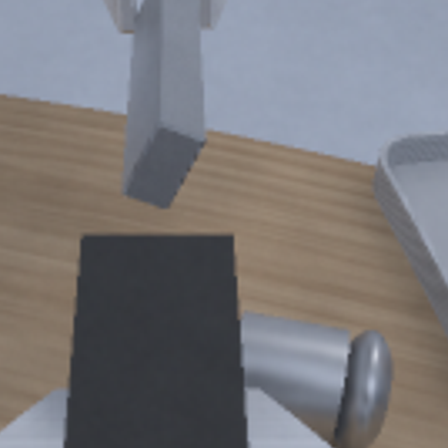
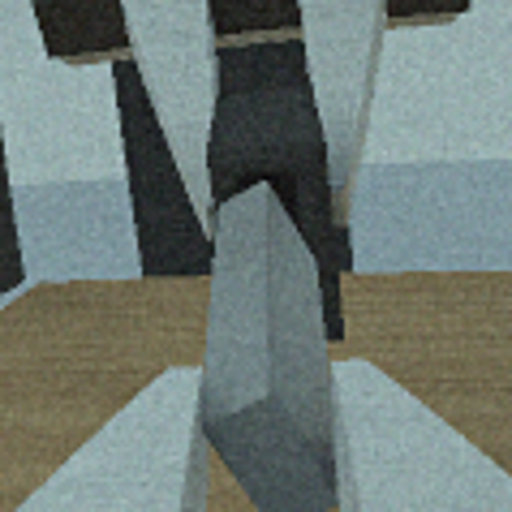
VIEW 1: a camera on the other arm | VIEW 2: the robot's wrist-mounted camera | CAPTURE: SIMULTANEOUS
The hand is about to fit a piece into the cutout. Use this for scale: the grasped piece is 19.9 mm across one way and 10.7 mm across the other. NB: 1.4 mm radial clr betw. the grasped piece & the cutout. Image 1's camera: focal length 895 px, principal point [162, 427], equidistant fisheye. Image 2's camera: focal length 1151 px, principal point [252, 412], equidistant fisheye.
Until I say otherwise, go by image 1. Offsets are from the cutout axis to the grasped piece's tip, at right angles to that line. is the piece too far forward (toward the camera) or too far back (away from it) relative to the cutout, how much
too far forward, 6.8 mm
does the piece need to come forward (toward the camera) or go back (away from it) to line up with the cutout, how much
back, 6.8 mm
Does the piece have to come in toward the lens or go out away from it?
out
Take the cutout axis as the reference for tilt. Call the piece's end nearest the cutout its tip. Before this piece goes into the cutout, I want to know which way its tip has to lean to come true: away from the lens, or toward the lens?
Away from the lens
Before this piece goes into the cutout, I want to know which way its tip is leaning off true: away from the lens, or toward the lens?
Toward the lens
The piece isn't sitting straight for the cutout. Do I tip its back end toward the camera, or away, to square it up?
Toward
